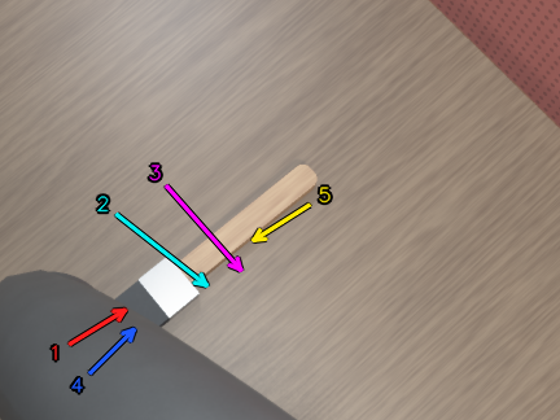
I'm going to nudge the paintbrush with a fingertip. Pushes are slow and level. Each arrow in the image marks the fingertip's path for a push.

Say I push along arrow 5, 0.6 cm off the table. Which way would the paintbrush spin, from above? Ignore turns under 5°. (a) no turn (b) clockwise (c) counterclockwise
a
